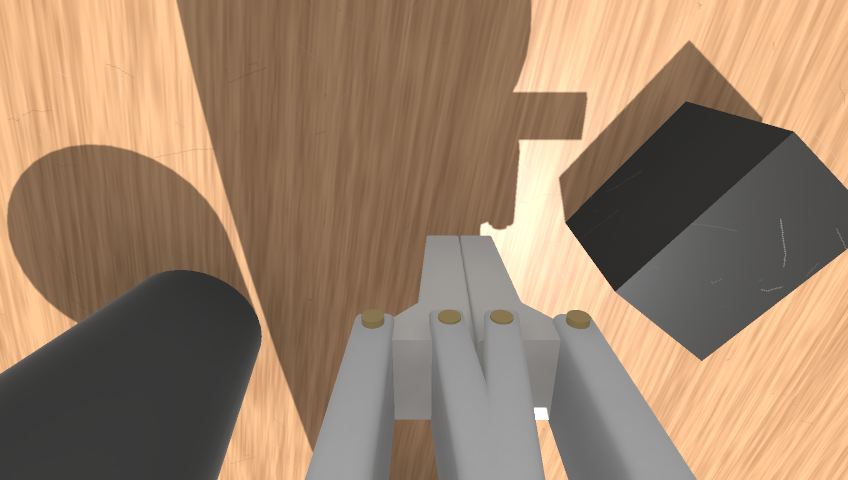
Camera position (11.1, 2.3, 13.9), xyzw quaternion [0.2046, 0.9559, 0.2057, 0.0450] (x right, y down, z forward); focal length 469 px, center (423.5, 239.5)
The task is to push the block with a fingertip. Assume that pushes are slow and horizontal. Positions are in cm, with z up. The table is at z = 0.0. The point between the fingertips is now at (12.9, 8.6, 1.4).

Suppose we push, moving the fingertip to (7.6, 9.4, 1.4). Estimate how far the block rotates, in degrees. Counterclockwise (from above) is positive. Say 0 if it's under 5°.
0

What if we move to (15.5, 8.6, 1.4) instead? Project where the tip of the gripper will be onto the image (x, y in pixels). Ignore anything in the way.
(380, 297)

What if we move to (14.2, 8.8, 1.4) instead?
(420, 288)
